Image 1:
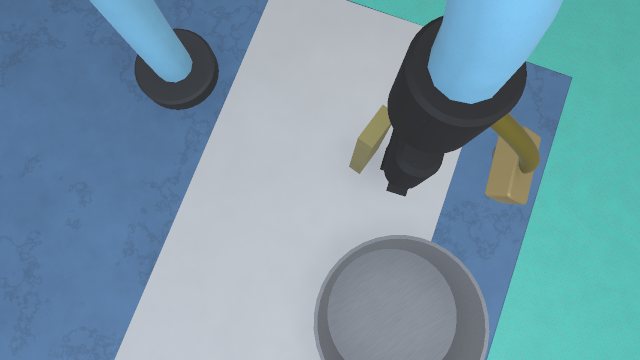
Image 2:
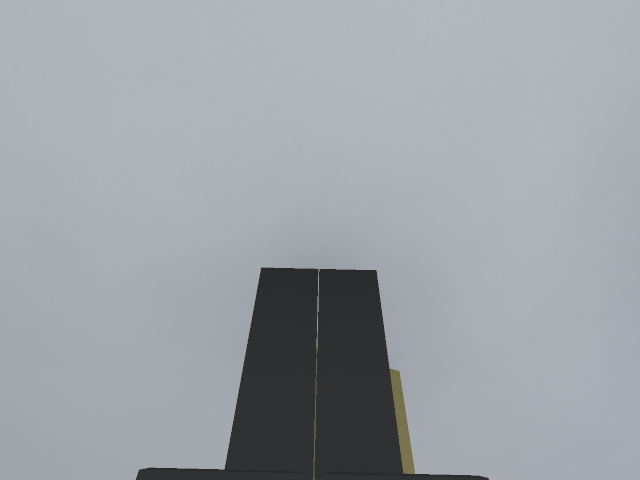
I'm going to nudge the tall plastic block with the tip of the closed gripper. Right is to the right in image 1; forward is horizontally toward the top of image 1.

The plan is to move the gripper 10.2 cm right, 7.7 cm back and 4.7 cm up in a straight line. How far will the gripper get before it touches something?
All the way
